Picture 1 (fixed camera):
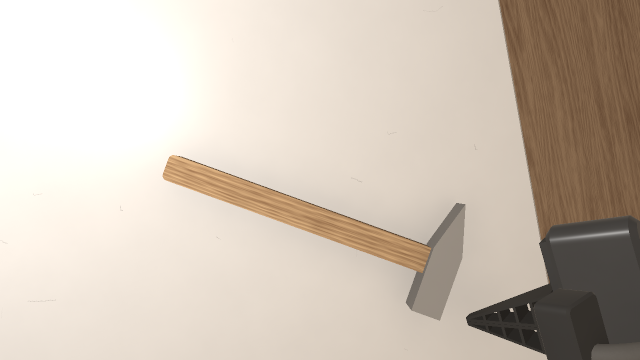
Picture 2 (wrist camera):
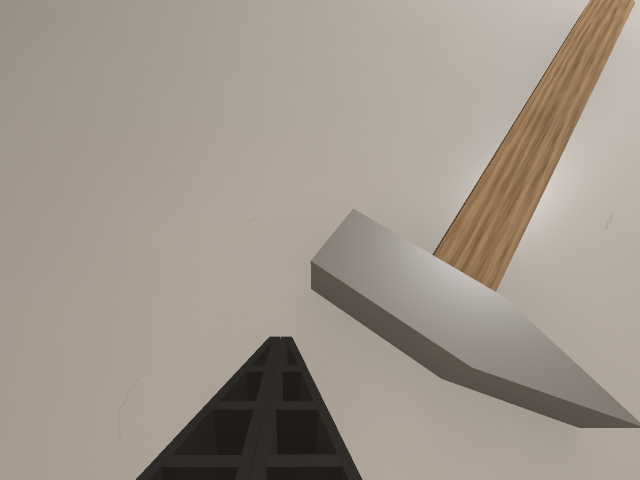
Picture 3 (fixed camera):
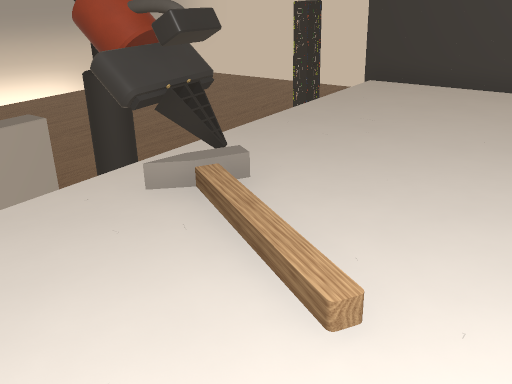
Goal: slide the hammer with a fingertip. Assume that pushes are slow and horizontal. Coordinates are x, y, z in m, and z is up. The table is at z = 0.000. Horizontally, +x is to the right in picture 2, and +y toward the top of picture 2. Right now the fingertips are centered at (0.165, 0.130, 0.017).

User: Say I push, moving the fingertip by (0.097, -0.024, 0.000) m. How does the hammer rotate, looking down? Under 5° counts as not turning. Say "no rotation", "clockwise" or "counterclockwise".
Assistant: no rotation
